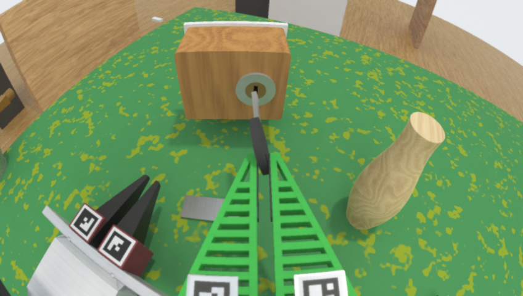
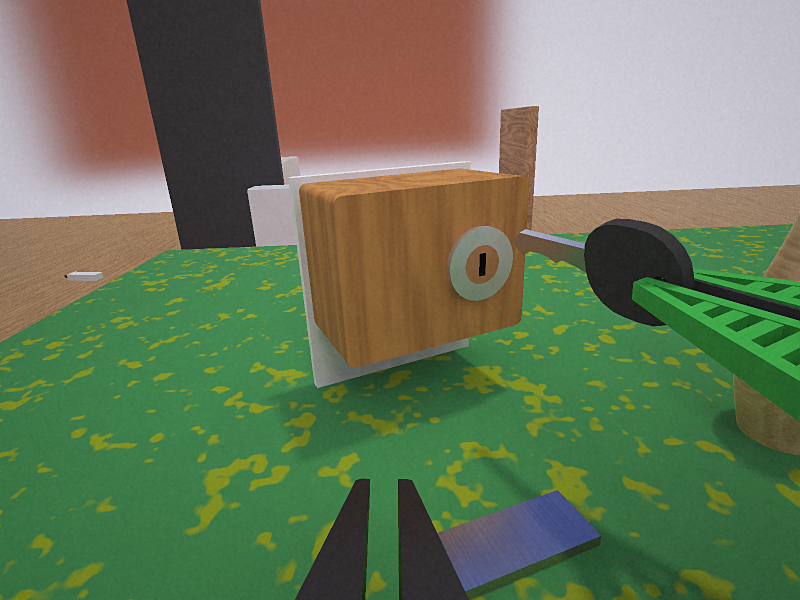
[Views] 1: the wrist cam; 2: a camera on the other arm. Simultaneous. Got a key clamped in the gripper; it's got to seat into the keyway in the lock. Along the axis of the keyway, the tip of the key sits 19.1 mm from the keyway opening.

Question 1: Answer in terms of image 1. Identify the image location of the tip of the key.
[254, 93]
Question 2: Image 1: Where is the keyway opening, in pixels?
[255, 90]
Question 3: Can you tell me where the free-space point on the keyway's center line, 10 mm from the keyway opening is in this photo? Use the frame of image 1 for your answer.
[255, 100]
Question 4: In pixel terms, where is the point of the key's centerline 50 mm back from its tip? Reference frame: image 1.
[263, 166]
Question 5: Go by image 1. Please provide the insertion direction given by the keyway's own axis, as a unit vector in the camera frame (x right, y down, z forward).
[-0.04, -0.77, 0.64]
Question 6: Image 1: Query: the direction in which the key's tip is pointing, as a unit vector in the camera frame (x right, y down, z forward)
[-0.09, -0.77, 0.64]
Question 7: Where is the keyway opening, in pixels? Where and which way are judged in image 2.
[482, 264]
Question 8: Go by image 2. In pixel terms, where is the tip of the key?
[517, 241]
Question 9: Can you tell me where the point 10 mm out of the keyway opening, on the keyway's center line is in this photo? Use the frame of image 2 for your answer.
[500, 272]
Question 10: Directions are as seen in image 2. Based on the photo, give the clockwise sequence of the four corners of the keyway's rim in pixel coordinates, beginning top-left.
[479, 253], [486, 252], [485, 275], [478, 276]
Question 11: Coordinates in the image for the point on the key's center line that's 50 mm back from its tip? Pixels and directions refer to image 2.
[684, 286]
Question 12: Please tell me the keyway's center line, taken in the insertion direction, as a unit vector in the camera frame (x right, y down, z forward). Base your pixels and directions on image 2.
[-0.44, -0.31, 0.85]
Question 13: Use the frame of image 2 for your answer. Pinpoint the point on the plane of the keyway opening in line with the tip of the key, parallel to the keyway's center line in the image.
[480, 229]
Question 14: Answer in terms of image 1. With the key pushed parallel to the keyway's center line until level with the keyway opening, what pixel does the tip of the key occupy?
[254, 74]
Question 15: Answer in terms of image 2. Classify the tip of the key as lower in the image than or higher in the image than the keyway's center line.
Higher
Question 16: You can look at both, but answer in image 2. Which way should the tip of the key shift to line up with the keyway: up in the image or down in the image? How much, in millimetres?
Down, 10.7 mm
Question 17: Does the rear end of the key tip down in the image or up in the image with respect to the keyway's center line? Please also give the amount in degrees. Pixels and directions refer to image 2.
Up, 1.4°
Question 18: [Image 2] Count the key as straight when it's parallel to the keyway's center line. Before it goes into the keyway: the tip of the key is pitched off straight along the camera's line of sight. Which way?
Toward the lens
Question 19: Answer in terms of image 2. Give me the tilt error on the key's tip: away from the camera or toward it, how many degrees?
Toward the camera, 3.0°
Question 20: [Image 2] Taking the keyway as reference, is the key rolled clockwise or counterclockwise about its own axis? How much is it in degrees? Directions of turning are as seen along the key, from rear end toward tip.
Counterclockwise, 16.6°
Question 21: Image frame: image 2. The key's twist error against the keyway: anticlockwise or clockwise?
The twist error is anticlockwise.
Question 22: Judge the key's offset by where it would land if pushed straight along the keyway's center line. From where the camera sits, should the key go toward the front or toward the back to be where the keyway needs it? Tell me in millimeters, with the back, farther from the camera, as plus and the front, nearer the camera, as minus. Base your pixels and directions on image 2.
+6.3 mm
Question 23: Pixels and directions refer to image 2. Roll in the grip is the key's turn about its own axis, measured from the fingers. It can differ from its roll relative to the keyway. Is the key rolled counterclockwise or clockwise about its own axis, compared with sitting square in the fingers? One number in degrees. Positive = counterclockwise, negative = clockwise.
+12.2
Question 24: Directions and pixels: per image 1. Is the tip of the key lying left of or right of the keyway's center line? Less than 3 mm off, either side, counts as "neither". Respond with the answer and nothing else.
neither
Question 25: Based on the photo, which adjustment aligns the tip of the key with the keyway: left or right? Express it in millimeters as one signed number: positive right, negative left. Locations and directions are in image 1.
+0.5
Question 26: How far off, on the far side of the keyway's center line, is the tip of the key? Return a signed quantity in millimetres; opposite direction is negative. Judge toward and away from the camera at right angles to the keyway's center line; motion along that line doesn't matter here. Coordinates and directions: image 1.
-12.4
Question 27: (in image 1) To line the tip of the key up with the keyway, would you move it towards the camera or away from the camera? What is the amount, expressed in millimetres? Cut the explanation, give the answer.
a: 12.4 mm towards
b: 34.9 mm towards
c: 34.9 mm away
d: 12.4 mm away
d
